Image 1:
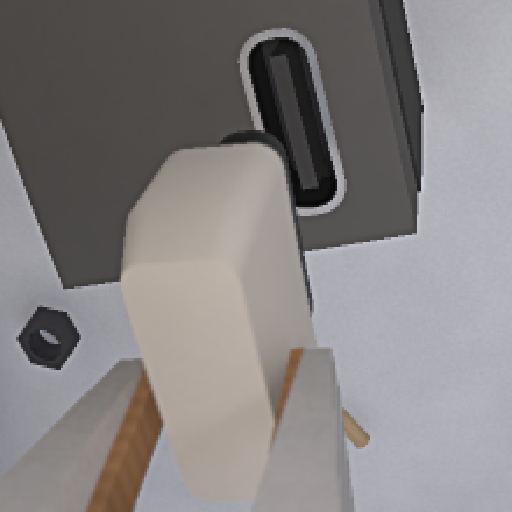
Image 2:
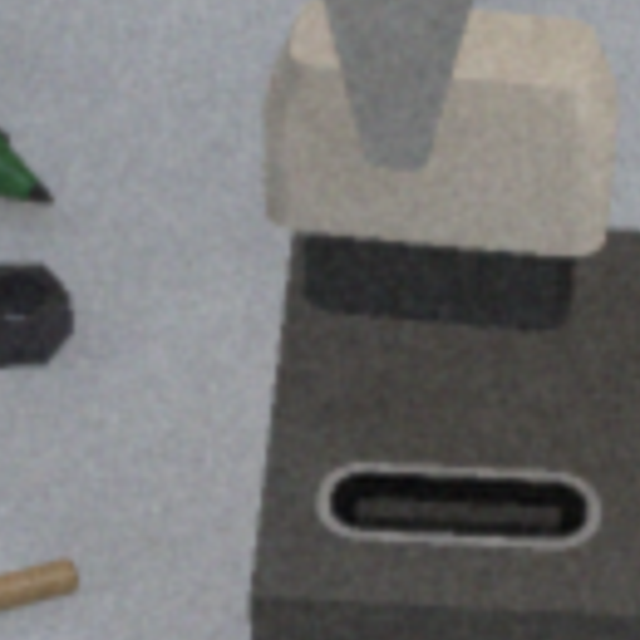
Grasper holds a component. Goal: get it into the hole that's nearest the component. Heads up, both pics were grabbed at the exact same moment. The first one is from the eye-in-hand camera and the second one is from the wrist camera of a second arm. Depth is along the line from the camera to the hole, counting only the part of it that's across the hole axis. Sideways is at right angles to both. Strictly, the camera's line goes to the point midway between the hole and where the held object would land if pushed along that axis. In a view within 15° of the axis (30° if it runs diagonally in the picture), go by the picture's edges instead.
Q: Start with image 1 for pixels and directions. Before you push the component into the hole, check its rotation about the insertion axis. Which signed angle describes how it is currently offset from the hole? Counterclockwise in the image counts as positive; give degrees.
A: -5°
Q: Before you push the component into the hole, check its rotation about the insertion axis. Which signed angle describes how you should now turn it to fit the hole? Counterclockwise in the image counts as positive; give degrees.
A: +5°
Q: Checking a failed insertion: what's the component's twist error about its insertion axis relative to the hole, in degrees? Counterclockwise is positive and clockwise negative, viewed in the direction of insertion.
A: -5°
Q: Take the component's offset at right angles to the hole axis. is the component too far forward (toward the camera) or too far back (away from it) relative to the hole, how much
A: too far back, 2.3 mm
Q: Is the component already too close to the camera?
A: No
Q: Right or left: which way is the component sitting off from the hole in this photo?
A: right
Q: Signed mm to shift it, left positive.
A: 1.6 mm
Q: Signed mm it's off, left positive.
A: -1.6 mm
